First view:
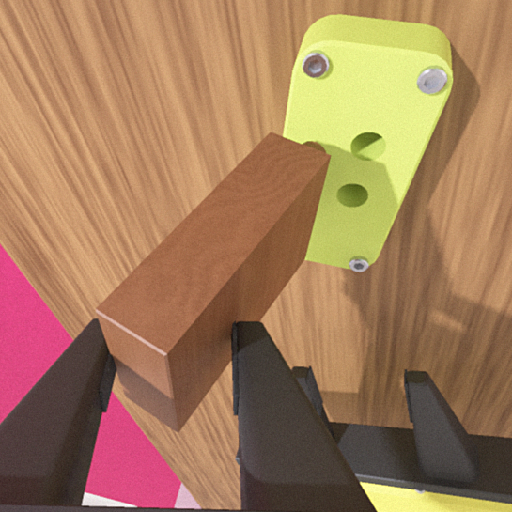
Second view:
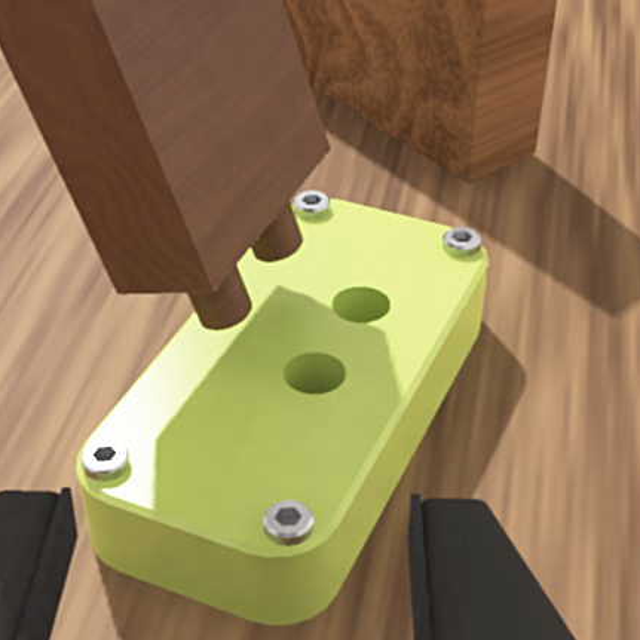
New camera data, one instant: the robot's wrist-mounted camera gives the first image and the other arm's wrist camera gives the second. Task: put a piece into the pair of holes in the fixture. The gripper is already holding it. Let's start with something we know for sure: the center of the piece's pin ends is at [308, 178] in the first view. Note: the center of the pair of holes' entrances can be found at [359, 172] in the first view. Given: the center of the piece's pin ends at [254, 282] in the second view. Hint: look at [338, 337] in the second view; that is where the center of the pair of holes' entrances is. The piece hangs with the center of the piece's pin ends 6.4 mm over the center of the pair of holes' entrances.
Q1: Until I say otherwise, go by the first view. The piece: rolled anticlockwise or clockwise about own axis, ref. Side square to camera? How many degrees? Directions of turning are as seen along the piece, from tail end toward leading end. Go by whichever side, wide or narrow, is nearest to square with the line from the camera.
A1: 21.6 degrees anticlockwise
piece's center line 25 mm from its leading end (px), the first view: [265, 230]
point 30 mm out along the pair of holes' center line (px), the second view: [341, 167]
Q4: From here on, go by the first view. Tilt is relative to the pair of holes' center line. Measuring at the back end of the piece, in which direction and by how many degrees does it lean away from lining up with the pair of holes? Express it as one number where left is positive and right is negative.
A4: +18.7°
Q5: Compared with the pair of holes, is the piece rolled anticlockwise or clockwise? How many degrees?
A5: 0.0 degrees
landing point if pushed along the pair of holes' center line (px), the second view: [256, 315]
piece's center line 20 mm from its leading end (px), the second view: [209, 167]
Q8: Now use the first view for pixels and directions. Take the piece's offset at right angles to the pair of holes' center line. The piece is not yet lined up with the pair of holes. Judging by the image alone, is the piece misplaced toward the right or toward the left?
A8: Toward the left
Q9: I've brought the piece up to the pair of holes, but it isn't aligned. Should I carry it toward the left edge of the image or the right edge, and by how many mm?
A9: The right edge, 14 mm
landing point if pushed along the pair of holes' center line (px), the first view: [311, 165]
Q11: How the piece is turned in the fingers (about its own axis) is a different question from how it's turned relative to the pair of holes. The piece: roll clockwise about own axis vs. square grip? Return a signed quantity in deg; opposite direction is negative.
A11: -0.3
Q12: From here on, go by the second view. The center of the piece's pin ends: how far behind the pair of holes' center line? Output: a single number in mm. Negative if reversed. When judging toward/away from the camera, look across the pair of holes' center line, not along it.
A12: 6
